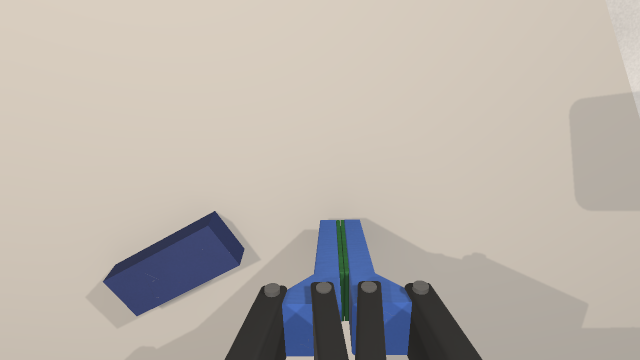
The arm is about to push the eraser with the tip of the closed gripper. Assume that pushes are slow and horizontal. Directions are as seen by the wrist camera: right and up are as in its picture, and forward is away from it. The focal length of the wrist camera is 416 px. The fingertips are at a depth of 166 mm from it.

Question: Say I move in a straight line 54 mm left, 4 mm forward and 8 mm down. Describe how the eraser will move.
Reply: It slides along with almost no turn.
